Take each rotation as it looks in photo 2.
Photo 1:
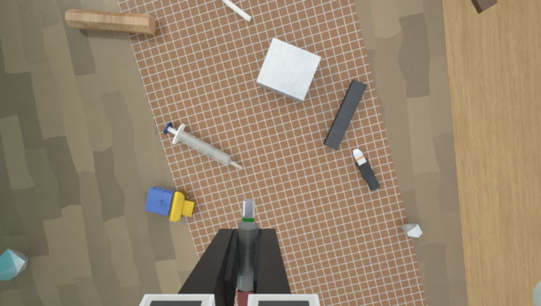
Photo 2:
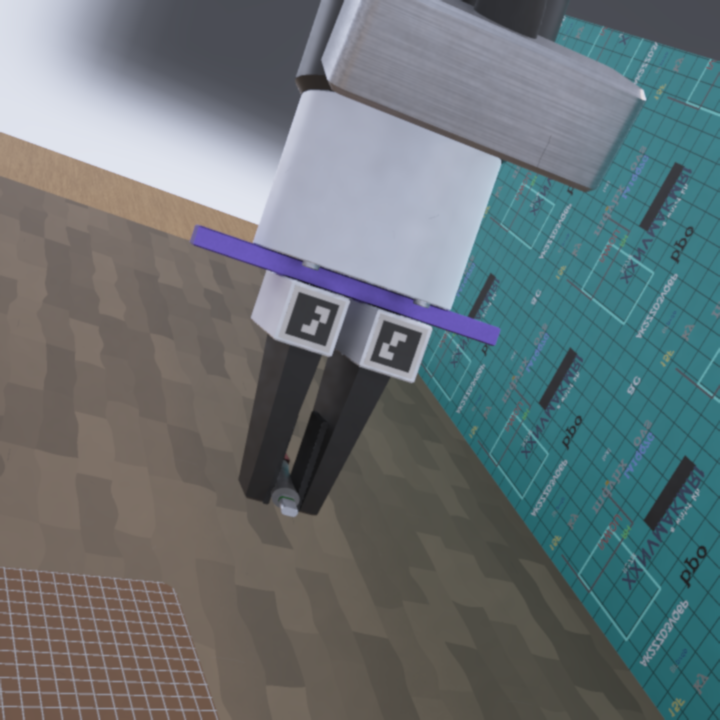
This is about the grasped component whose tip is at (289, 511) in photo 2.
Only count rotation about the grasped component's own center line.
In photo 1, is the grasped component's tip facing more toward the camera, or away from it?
toward
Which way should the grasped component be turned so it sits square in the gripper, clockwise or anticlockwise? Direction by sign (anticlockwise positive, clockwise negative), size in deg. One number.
-2
